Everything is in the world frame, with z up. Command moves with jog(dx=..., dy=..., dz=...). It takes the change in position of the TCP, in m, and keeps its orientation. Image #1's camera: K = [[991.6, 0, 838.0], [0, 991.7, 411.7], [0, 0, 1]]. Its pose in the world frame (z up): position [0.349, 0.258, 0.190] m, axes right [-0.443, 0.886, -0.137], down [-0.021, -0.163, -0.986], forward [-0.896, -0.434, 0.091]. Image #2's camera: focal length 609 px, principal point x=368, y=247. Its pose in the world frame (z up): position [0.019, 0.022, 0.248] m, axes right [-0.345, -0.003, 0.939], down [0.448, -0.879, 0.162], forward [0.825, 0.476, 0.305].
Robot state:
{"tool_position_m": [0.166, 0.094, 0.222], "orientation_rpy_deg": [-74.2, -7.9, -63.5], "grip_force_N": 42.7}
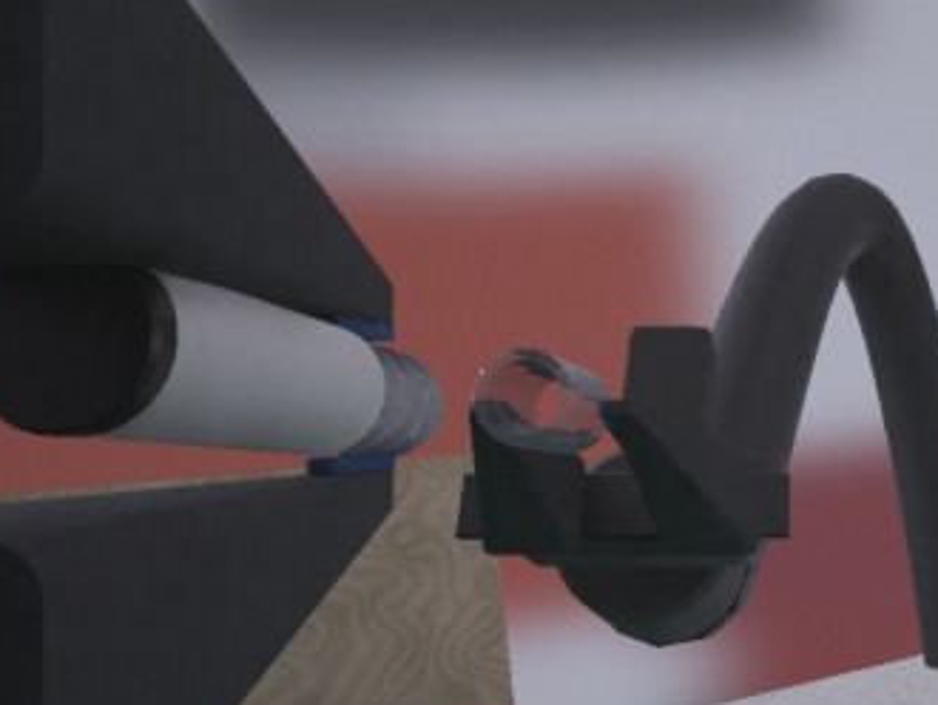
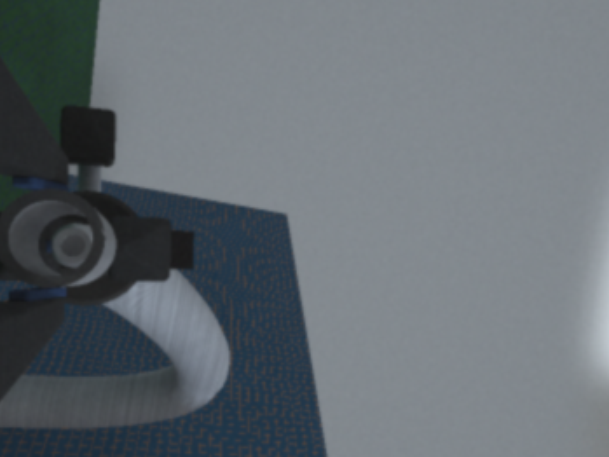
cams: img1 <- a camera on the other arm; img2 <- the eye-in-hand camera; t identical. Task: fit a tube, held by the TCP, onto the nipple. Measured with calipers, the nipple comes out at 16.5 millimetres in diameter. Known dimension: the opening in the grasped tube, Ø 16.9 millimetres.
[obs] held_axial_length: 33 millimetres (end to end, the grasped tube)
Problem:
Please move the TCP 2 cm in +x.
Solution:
jog(dx=0.020, dy=0.000, dz=0.000)
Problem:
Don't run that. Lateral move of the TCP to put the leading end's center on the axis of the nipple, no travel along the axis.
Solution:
jog(dx=0.000, dy=-0.001, dz=-0.008)
